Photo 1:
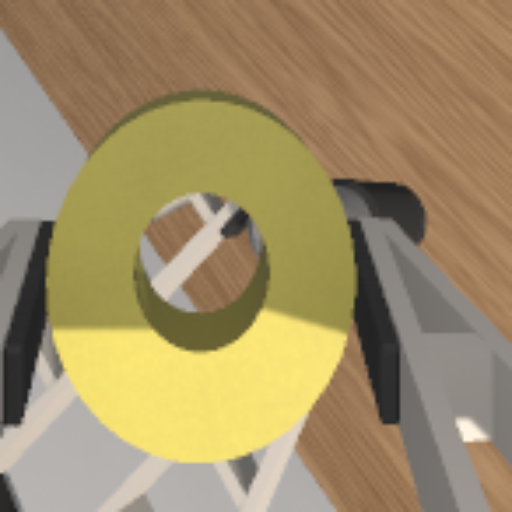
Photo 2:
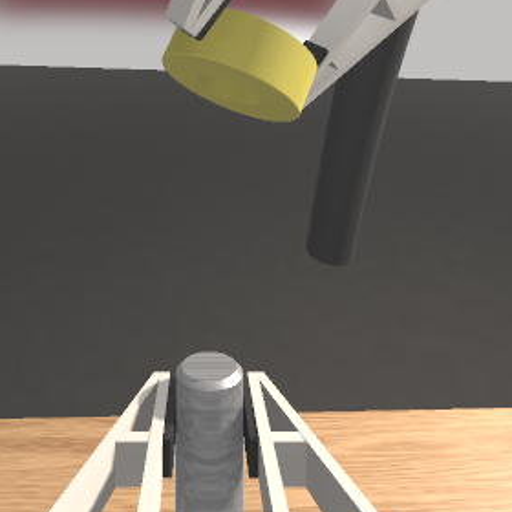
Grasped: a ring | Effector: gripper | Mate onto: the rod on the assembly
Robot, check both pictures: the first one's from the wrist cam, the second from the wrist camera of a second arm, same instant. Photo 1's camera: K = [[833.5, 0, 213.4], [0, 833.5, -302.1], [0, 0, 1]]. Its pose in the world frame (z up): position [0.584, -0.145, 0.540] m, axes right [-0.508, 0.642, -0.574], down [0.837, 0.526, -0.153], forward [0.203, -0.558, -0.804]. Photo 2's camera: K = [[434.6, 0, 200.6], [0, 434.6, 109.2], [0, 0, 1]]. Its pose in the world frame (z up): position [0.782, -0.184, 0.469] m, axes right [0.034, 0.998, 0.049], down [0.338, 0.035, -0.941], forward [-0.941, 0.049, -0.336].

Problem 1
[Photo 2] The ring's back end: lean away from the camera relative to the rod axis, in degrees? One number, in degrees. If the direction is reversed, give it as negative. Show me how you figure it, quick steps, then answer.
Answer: If it were straight, the ring would be seen about 96° from end-on
It's seen about 106° from end-on
Its back end leans 106 - 96 = 10° away from the camera, so its leading end points toward the camera
=> 10

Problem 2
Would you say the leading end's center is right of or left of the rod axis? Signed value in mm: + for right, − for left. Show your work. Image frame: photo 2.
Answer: Leading end at (228, 90), rod at (209, 365)
Gap along the axis ≈ 67.0 mm
Pushed straight on, it lands at (229, 352)
Its miss has a component of 20.3 px right
Scale that way ≈ 4.04 px/mm
Offset = 20.3 / 4.04 = 5.0 mm
=> 5.0

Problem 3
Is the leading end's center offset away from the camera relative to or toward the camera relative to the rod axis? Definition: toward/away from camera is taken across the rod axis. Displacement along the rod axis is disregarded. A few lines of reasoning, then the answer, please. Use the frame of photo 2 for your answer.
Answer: Photo 2: leading end at (228, 90), rod at (209, 365)
Photo 1: leading end at (200, 241), rod at (282, 227)
Let g be the gap along the axis, d the offset away from photo 2's camera, and s the offset to the right in photo 2
s ≈ 5.0 mm
In photo 2 it looks 62.4 mm out along the axis: 0.89 g + 0.46 d - 0.01 s = 62.4
In photo 1 it looks 11.6 mm out along the axis: 0.29 g - 0.81 d - 0.52 s = 11.6
Solving: g = 66.9 mm, d = 6.4 mm
=> Away

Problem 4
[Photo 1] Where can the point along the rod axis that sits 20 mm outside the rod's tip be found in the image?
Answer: (251, 229)

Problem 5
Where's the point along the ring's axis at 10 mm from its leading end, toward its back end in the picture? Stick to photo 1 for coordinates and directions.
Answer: (201, 262)

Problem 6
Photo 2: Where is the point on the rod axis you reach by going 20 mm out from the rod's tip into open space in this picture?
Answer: (209, 280)

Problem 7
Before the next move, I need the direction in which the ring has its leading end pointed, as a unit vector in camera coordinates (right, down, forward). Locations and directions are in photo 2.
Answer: [-0.39, 0.90, -0.21]

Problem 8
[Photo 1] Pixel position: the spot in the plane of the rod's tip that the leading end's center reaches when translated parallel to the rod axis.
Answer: (319, 228)

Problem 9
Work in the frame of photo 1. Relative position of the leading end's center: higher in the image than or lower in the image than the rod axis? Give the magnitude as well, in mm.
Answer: 0.9 mm lower
